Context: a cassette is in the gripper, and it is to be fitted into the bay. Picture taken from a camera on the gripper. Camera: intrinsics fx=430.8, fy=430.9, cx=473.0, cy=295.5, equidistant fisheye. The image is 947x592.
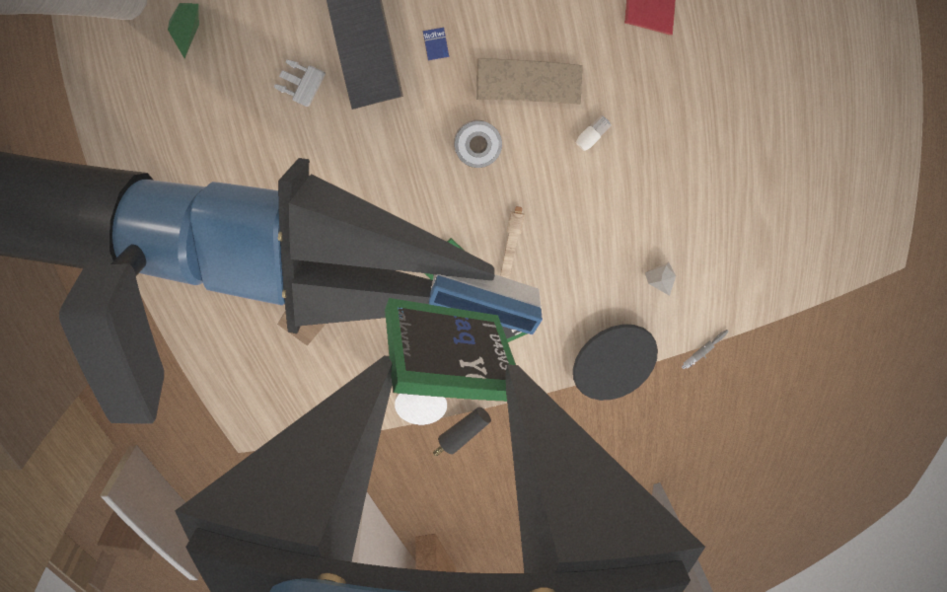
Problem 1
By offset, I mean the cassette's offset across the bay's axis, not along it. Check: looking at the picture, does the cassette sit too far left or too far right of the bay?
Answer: Too far left

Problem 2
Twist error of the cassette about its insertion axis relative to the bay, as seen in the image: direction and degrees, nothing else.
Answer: clockwise 2.0°

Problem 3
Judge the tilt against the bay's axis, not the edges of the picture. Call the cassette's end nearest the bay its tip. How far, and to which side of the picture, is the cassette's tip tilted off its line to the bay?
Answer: 14.7° to the left

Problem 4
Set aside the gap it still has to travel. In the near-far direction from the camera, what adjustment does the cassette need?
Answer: Move it farther from the camera.

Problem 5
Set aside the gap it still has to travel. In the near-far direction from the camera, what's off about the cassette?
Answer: It's too near the camera.

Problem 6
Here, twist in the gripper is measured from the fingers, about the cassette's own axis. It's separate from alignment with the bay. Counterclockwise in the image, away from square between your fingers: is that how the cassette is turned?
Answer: No

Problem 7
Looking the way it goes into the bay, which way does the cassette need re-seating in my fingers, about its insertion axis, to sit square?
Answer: Counterclockwise
